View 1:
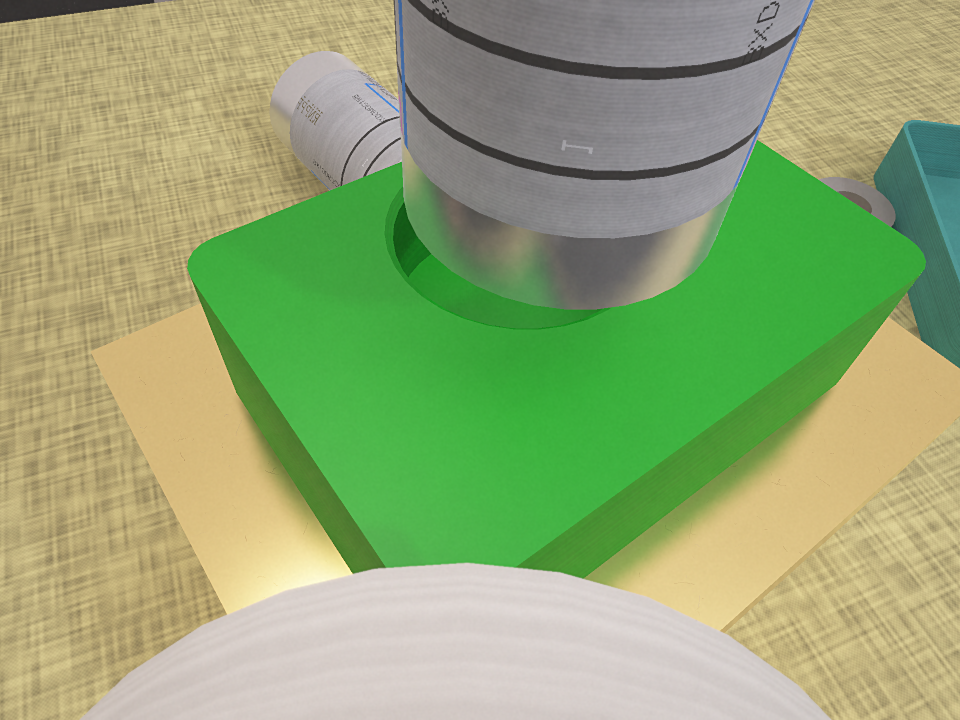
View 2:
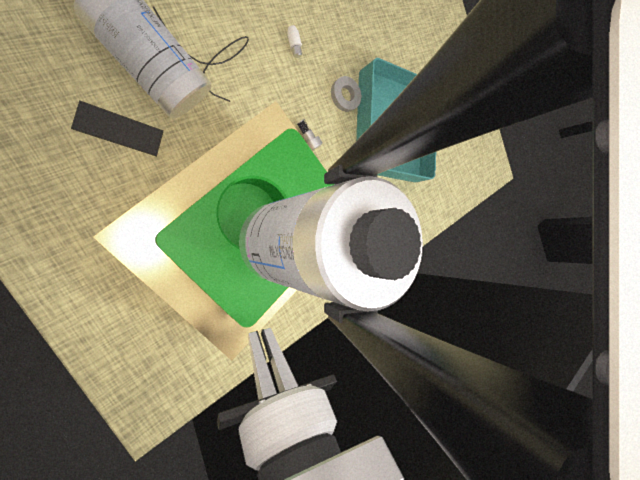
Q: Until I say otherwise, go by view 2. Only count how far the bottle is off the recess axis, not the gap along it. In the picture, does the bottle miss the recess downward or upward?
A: It misses downward in the picture.

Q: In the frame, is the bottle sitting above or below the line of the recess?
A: Below

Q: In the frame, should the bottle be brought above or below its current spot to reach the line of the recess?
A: Above

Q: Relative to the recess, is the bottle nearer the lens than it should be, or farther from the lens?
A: Farther

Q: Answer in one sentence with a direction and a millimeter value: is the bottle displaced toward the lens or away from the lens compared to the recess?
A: It is displaced 4.8 mm away from the lens.
